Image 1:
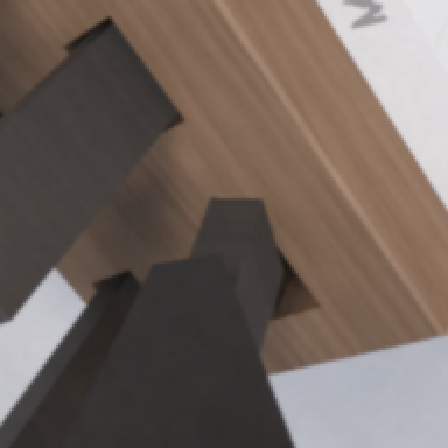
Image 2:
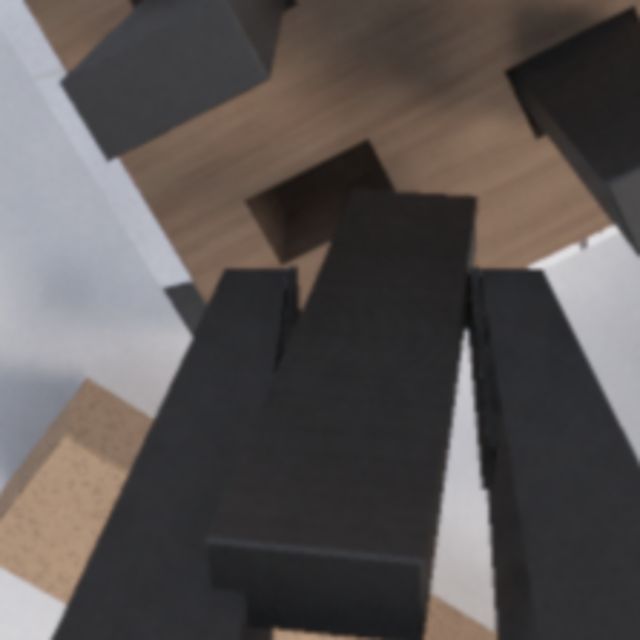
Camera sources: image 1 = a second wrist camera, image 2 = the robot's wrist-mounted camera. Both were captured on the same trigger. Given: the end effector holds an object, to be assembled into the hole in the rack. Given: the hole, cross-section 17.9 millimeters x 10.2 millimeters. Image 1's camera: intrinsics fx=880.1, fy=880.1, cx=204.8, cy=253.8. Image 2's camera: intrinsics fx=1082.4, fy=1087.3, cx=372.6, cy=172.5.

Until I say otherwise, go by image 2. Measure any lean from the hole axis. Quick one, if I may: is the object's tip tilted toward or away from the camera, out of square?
Toward
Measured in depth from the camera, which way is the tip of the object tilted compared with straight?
Toward the camera
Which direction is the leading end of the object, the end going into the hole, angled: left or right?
right
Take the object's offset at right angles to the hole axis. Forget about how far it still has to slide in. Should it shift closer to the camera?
Yes
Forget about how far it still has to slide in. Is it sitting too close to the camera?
No
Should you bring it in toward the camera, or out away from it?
In toward the camera
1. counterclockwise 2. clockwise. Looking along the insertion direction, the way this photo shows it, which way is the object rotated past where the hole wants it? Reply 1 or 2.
2
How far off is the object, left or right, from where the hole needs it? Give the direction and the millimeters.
11.1 mm right
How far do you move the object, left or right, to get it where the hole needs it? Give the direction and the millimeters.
11.1 mm left
